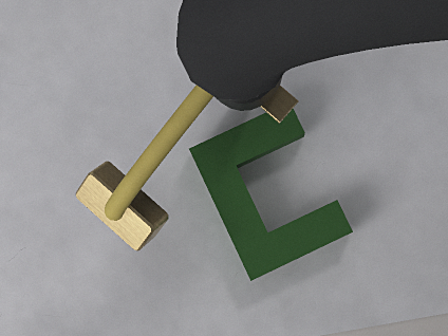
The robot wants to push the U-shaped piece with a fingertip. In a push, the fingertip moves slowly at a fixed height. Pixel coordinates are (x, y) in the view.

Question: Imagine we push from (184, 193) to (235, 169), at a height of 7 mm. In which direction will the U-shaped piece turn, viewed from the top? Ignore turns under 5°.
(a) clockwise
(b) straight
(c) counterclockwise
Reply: a
